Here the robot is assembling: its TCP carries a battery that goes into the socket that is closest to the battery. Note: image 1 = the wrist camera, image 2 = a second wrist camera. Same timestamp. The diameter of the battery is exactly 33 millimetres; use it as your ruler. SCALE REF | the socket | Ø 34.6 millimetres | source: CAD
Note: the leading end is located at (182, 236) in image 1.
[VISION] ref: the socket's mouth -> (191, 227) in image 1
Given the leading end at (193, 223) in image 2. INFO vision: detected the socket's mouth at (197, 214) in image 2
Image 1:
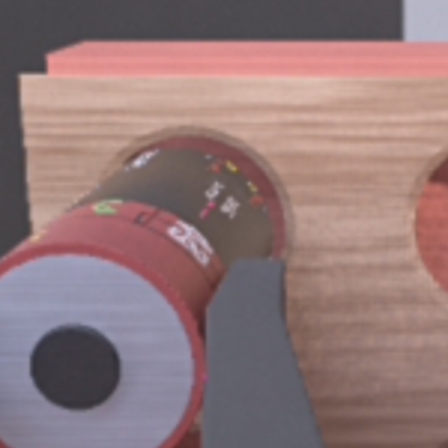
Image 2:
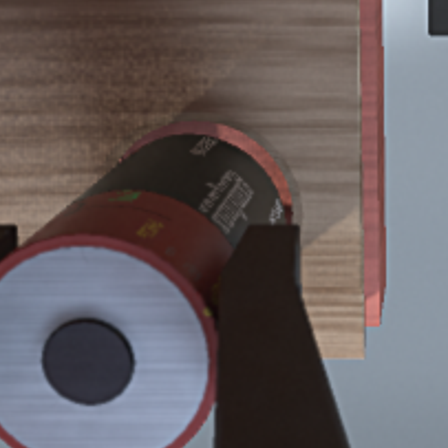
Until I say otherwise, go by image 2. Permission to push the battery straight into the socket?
Yes. It's lined up and straight, so slide it straight in.

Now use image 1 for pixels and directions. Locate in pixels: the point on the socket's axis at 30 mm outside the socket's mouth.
(152, 276)

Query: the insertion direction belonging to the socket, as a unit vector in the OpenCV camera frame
[0.00, -0.22, 0.98]

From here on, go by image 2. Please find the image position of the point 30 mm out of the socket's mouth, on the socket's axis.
(157, 267)

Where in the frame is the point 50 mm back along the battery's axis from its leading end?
(114, 327)

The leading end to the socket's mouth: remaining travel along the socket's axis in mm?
6.0 mm

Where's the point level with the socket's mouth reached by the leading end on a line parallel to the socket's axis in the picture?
(200, 214)

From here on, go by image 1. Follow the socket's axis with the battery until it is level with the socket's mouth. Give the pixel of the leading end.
(189, 227)
